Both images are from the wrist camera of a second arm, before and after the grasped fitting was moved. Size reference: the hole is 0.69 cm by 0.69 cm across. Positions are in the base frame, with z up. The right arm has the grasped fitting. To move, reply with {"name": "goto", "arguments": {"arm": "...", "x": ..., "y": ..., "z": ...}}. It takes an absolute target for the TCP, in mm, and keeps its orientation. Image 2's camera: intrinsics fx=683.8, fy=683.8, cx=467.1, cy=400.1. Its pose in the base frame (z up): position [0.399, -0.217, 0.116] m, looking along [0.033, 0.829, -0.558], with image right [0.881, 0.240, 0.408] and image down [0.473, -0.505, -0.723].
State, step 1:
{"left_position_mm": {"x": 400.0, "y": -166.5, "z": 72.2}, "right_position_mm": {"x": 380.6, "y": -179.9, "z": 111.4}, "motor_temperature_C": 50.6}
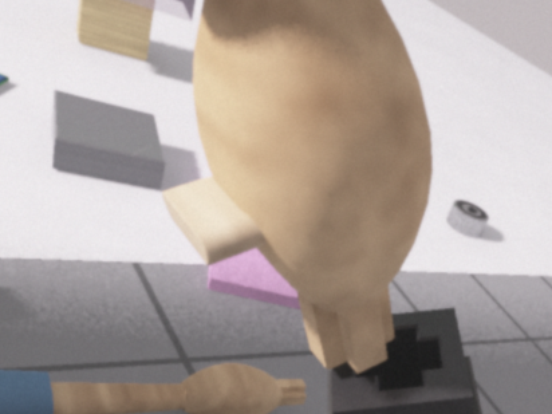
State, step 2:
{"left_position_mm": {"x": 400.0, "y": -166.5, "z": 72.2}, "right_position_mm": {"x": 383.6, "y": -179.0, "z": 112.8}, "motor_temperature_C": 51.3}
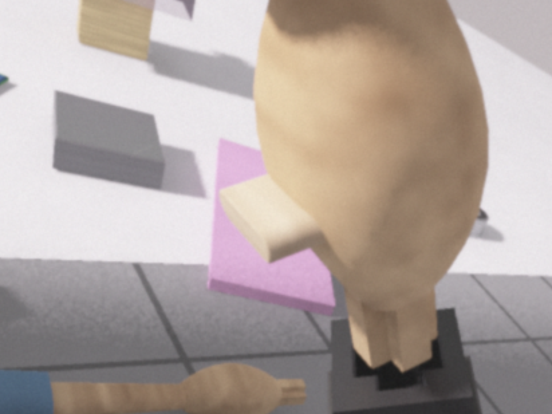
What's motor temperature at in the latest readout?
51.3 C
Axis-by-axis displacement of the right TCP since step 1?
{"x": 3.0, "y": 0.9, "z": 1.4}
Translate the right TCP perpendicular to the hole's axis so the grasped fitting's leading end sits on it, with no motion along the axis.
{"name": "goto", "arguments": {"arm": "right", "x": 383.6, "y": -179.0, "z": 112.8}}
